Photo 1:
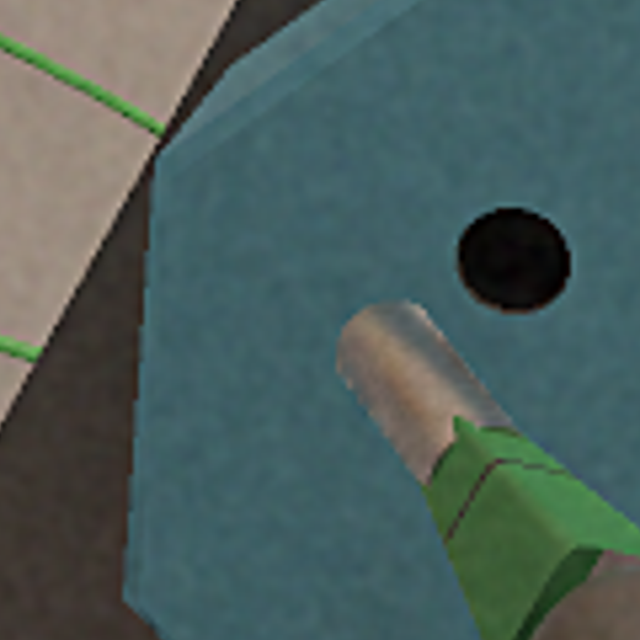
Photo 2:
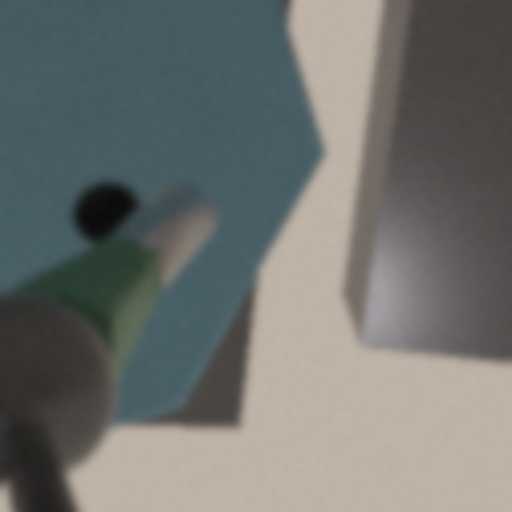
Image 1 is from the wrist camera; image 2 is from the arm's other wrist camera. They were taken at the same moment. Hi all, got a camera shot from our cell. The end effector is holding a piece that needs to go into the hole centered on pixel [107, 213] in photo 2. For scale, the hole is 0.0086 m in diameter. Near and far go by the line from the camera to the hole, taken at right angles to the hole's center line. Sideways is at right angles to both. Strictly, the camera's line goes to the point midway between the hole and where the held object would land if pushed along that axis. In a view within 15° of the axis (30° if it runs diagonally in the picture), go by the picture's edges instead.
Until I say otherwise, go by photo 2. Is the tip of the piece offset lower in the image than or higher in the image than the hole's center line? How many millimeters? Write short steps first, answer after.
Leading end at (185, 212), hole at (107, 213)
Gap along the axis ≈ 13.4 mm
Pushed straight in, it lands at (158, 175)
Its miss has a component of 38.6 px toward the top of the picture
Scale that way ≈ 7.34 px/mm
Offset = 38.6 / 7.34 = 5.3 mm
=> 5.3 mm higher
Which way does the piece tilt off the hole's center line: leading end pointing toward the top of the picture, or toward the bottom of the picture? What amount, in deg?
5 deg up
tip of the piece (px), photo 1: (382, 343)
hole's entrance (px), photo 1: (513, 261)
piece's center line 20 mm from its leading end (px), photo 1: (496, 494)
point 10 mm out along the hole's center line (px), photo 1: (496, 310)
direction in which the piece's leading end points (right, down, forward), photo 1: [-0.52, -0.50, 0.69]
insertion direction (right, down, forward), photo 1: [0.00, -0.37, 0.93]
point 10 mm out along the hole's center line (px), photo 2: (123, 242)
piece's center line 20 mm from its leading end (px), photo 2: (118, 282)
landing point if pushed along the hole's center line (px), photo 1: (412, 276)
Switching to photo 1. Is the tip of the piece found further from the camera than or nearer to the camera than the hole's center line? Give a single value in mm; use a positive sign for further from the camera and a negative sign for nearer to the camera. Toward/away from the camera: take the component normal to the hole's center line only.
4.3
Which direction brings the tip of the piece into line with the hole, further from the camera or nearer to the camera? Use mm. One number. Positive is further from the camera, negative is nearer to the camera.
-4.3
